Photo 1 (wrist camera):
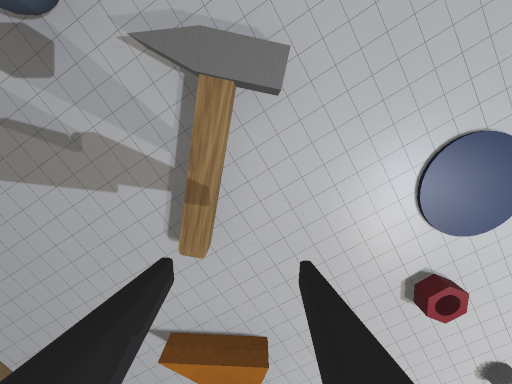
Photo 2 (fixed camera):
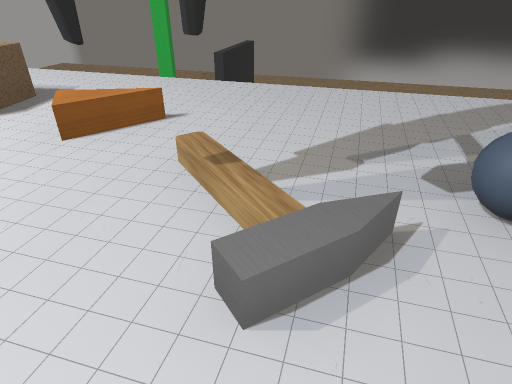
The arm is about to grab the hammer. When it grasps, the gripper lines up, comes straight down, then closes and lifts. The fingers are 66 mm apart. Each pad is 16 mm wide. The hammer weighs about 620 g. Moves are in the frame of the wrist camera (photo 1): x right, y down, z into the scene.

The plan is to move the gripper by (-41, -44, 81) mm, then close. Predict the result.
It swings in the fingers, since they grip too far from its center of mass.

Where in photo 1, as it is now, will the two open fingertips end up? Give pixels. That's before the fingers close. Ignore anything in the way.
(160, 188) and (235, 190)

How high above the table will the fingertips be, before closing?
14 mm
